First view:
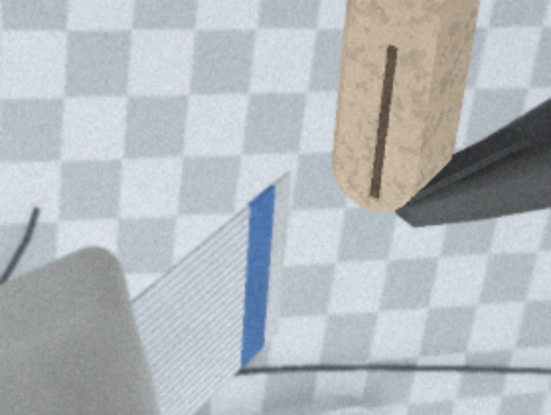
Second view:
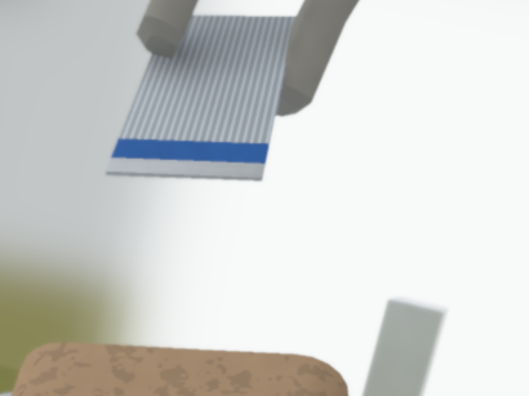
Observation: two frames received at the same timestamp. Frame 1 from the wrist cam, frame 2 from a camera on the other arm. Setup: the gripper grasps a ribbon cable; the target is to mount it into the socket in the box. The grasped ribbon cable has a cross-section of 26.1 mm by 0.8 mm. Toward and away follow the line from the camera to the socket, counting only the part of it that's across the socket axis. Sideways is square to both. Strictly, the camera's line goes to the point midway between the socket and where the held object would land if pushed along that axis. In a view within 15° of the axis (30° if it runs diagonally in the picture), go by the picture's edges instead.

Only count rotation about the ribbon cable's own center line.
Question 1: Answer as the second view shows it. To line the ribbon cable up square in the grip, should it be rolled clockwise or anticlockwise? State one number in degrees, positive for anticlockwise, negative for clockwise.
-28

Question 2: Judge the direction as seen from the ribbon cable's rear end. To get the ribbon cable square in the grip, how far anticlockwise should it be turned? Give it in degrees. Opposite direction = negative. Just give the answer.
28

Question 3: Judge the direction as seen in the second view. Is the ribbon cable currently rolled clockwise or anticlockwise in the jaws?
anticlockwise
